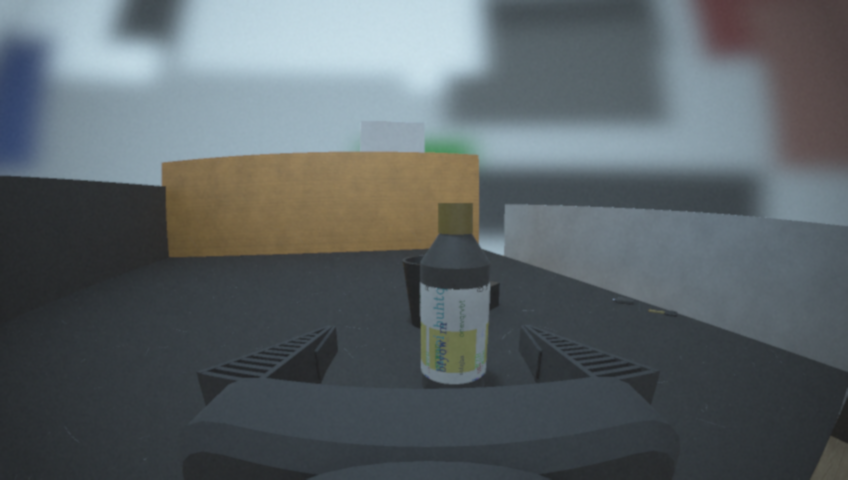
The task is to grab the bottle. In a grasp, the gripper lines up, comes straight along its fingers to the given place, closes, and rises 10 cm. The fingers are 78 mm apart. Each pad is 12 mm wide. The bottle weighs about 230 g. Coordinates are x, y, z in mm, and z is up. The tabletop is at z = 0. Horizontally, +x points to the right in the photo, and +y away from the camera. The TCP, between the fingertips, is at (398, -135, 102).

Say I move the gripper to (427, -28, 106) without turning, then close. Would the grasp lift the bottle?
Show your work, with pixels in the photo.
Open fingertips: (413, 276) and (518, 274)
Their height above the table: 106 mm
Way in: clear.
Between the pads: nothing. They close 2 mm short of it.
Answer: No.

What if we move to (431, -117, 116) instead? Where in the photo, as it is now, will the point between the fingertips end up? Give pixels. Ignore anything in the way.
(497, 296)

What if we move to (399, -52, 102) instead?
(427, 290)
